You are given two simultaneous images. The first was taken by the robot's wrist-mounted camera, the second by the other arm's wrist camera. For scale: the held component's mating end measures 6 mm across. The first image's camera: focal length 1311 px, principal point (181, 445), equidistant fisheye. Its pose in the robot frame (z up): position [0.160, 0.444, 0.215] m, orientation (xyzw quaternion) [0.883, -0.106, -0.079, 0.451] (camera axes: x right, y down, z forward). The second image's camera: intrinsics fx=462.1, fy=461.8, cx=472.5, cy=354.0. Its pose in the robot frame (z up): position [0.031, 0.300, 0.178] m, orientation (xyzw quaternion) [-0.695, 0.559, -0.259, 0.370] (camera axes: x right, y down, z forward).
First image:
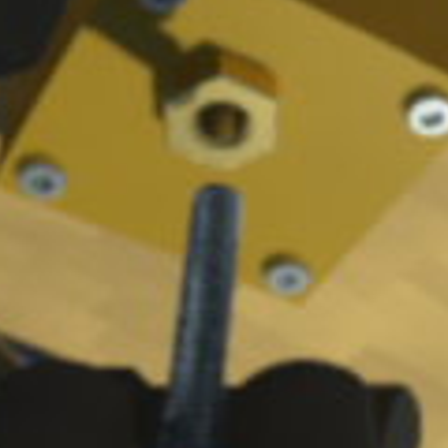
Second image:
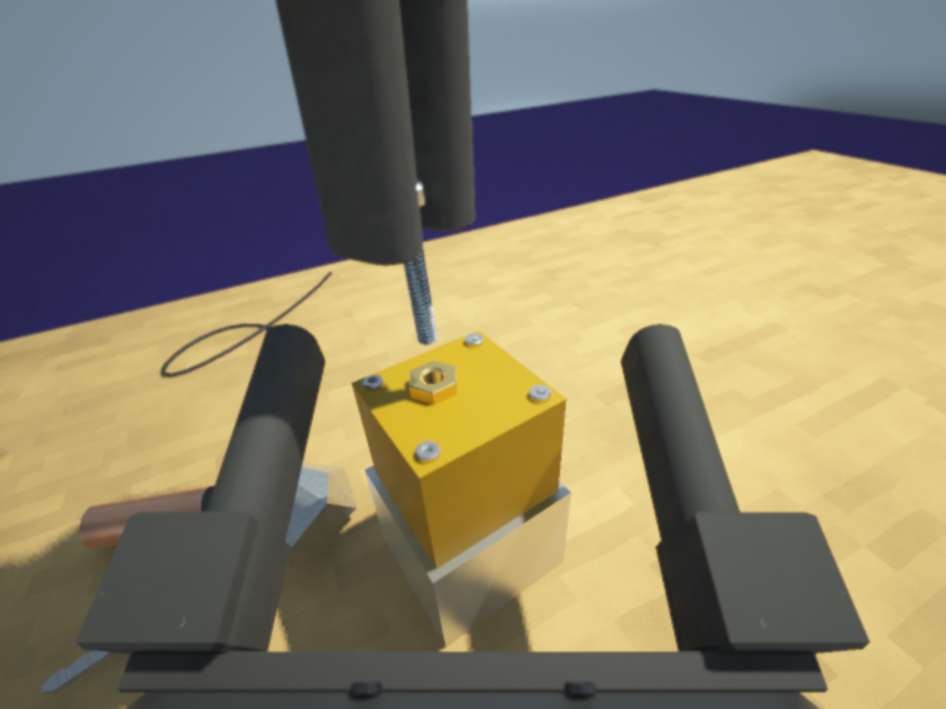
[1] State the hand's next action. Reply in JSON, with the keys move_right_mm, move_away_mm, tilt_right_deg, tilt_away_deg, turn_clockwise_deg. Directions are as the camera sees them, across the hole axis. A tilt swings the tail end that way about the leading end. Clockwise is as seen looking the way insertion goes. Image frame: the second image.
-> {"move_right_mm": 0.1, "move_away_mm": 0.1, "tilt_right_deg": 2, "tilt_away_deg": 3, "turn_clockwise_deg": 0}
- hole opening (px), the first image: (221, 125)
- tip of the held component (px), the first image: (217, 199)
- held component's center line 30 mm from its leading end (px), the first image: (193, 405)
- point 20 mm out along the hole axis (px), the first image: (217, 241)
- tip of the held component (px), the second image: (427, 339)
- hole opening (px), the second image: (432, 375)
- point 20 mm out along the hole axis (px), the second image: (425, 319)
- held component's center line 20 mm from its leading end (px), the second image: (416, 278)
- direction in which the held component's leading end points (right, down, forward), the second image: [0.08, 0.77, 0.63]
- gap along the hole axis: 13.2 mm
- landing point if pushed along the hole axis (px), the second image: (432, 375)
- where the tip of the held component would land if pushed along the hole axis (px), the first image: (220, 125)

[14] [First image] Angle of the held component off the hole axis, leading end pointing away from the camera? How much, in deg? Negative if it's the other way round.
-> 0

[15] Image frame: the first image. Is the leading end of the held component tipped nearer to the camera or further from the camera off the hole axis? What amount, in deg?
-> 0 degrees

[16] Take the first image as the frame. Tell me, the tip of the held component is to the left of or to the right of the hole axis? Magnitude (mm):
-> left, 0.1 mm
